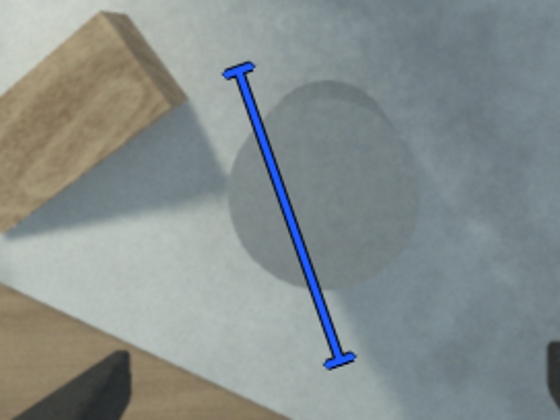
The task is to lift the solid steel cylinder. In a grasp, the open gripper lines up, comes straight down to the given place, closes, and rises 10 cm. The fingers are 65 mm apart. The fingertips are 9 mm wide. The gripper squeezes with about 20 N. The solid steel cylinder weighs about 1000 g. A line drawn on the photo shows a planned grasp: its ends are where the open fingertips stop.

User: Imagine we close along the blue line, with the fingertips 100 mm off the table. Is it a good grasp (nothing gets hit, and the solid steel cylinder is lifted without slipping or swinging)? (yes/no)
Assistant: no
